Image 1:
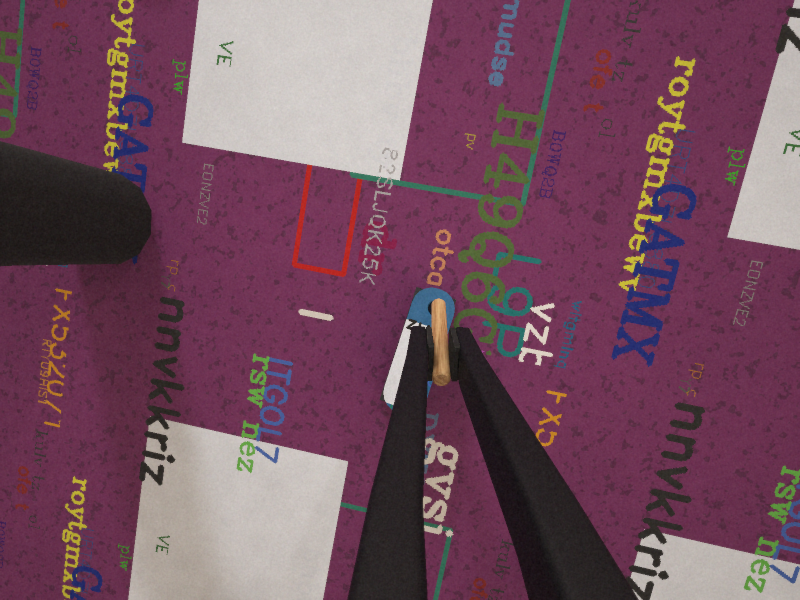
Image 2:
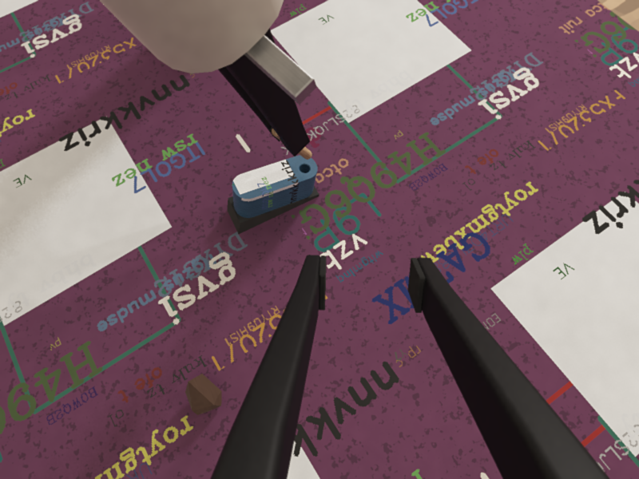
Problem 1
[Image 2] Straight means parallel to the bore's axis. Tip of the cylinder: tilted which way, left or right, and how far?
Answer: 22° to the right
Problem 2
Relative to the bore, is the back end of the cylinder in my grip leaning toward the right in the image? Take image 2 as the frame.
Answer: No
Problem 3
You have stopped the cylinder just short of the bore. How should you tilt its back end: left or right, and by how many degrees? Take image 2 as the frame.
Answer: Right, 22°
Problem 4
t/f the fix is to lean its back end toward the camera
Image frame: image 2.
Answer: false
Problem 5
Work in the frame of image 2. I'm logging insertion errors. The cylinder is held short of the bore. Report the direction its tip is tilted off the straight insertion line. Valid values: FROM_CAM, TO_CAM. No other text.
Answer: FROM_CAM
